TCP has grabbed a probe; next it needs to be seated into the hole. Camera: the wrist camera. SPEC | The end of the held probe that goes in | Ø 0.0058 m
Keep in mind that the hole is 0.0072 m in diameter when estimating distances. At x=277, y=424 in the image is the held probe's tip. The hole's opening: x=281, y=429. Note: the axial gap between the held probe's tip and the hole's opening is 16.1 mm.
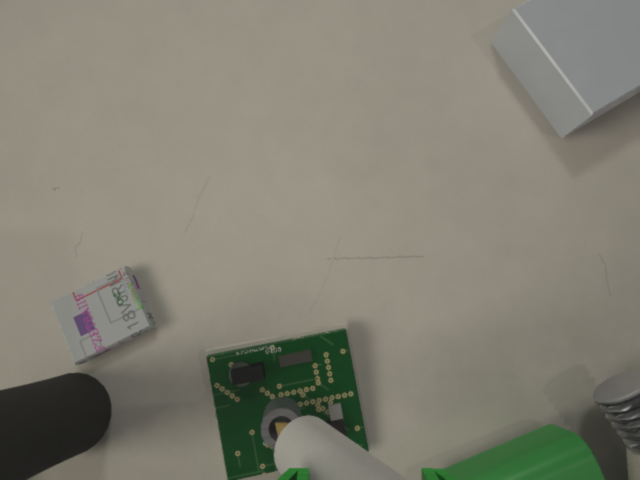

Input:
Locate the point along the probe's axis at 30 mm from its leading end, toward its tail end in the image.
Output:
x=332, y=474
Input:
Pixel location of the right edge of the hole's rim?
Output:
x=293, y=430
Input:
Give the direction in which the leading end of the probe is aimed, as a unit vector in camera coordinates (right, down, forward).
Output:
[-0.44, 0.05, 0.90]
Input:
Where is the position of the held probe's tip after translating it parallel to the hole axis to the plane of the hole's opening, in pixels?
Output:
x=279, y=404
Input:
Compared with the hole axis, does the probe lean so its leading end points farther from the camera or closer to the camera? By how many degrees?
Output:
Farther, 3 degrees
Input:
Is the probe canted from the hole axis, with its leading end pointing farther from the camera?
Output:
Yes
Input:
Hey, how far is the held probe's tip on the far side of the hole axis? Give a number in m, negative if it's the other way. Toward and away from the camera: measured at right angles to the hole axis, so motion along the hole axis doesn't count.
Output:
-0.0069
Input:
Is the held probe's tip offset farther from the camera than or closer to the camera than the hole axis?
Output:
Closer
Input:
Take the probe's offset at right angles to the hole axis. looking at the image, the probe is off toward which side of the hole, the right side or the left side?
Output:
the left side
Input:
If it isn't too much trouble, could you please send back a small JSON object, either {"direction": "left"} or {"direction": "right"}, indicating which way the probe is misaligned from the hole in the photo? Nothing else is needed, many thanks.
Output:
{"direction": "left"}
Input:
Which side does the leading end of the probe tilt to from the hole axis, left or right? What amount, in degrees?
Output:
Left, 23 degrees
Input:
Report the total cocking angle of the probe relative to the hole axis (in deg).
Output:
23 degrees
